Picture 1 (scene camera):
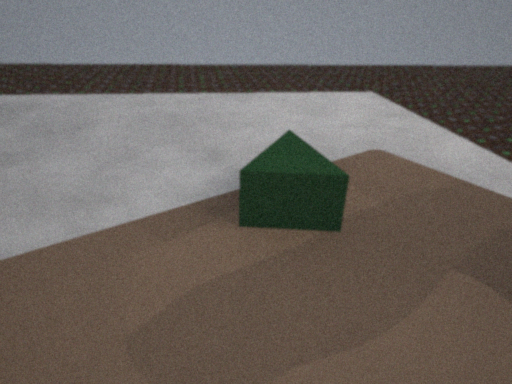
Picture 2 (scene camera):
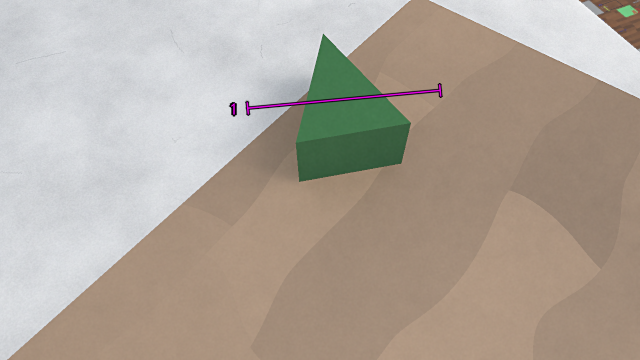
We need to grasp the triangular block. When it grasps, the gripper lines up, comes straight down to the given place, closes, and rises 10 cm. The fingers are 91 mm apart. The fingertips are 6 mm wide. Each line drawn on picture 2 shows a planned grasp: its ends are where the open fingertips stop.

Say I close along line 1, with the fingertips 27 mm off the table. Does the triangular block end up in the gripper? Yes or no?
Yes

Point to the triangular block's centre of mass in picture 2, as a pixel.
(341, 118)
